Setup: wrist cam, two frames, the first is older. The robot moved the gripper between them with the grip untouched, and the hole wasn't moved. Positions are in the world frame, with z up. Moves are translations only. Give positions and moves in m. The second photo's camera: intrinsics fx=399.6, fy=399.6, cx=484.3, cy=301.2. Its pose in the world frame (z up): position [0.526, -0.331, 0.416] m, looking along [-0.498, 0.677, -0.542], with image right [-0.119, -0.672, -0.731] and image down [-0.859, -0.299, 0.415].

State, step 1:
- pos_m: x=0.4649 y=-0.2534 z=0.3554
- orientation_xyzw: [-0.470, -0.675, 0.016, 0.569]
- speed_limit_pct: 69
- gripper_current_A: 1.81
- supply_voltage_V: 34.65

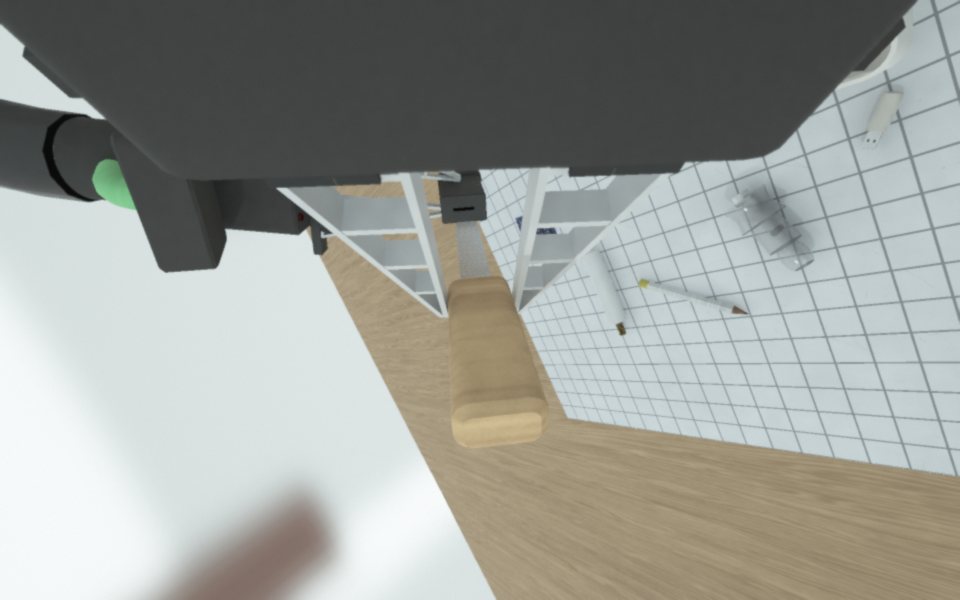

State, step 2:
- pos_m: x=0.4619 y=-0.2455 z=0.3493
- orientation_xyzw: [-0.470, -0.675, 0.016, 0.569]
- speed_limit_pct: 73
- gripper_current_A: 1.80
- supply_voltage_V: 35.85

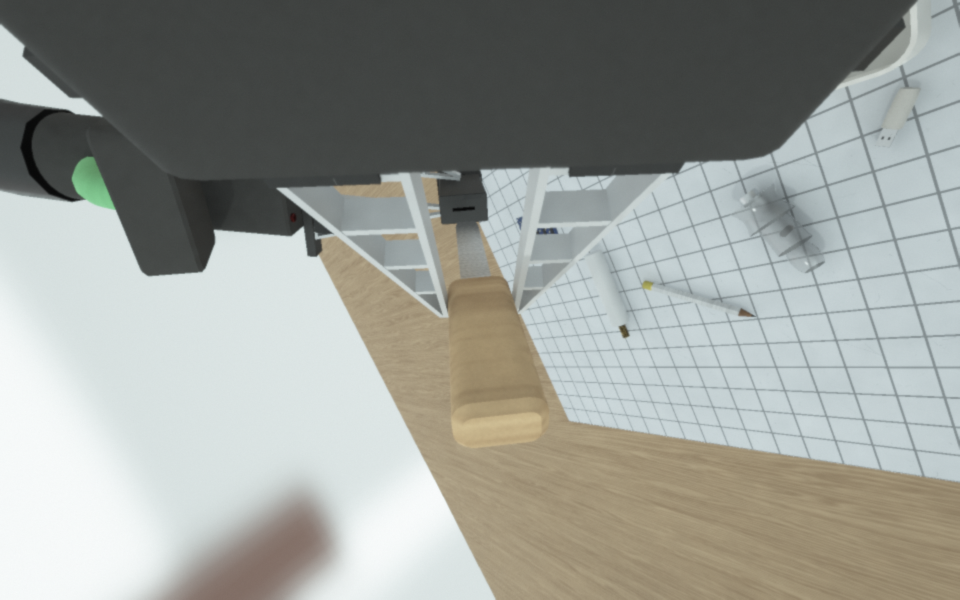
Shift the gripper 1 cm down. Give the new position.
x=0.4619 y=-0.2455 z=0.3393
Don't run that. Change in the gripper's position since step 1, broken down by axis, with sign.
x=-0.0030 y=0.0079 z=-0.0061
